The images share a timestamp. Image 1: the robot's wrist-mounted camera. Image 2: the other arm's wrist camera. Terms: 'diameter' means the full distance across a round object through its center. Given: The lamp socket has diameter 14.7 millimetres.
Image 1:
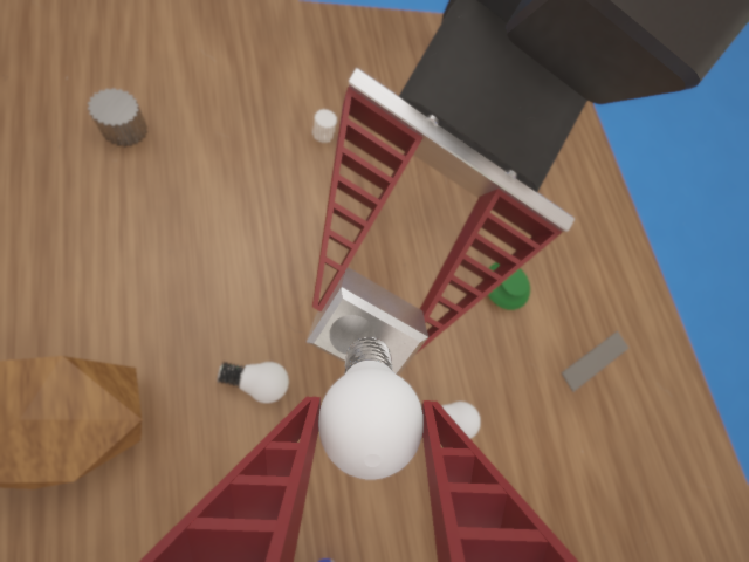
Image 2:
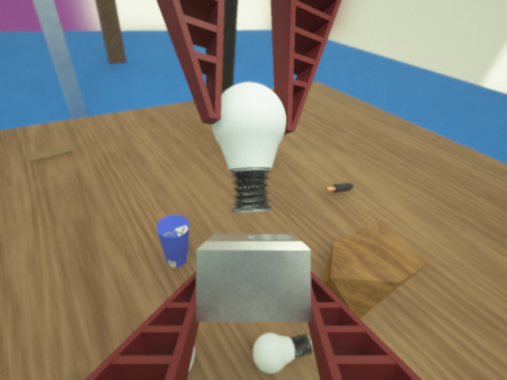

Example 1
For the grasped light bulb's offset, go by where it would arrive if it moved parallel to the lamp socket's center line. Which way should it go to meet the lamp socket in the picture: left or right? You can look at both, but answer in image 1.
Left
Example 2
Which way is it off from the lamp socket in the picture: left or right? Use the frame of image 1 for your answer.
Right
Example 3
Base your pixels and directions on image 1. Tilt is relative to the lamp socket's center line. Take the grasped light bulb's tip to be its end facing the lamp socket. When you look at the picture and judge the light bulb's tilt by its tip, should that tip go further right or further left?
The tip should go further right.
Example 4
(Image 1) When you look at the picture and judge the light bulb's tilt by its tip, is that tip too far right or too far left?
The tip is too far left.
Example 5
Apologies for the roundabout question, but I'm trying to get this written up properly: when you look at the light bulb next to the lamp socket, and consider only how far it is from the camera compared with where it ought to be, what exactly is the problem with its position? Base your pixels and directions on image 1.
It's too far from the camera
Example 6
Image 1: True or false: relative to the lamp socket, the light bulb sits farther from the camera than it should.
True
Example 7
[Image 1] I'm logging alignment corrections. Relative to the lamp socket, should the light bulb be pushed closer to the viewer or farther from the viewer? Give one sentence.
It should be pushed closer to the viewer.
